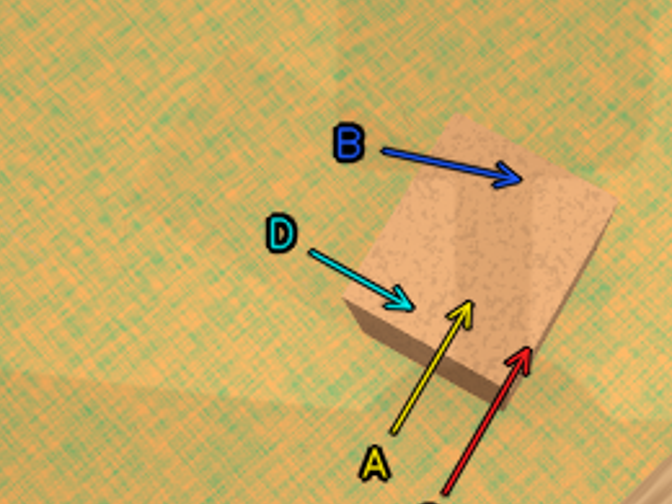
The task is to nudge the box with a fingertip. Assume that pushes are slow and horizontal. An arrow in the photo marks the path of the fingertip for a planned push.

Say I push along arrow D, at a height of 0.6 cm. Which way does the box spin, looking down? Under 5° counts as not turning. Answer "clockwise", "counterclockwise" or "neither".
counterclockwise
